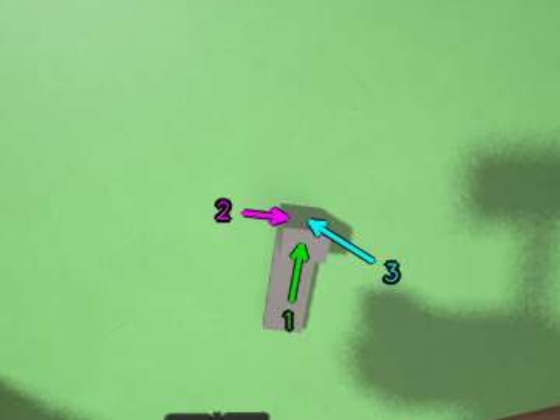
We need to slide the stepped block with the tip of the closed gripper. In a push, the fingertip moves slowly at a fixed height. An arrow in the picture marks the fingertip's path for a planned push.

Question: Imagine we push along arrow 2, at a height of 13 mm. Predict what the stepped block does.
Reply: It slides, and turns clockwise by about 25° (seen from above).
